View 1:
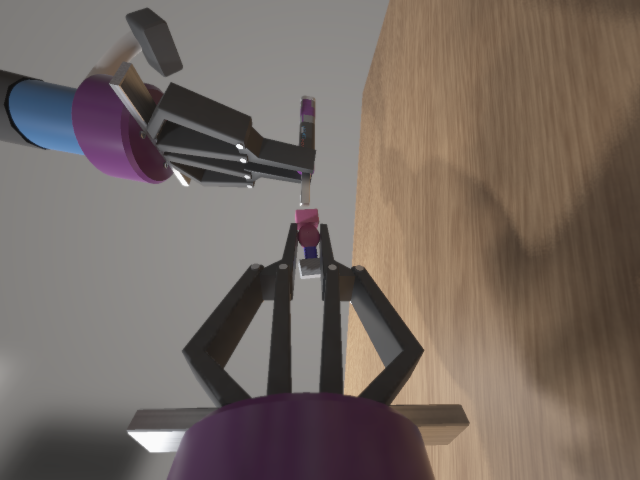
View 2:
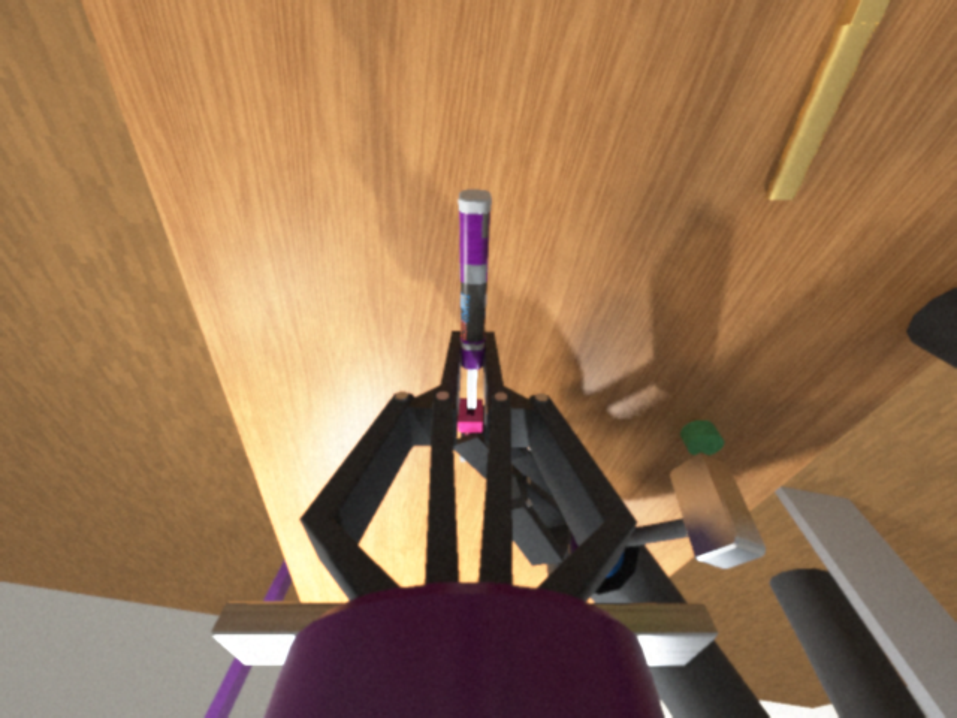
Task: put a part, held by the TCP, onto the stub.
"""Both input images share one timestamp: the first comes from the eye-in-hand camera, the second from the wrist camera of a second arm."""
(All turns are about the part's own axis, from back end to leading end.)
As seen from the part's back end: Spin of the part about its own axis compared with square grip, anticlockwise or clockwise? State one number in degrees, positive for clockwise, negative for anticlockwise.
5

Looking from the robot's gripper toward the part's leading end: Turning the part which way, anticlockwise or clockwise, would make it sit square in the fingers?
Anticlockwise

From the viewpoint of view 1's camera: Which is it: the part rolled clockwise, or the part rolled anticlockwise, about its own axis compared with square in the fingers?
Clockwise
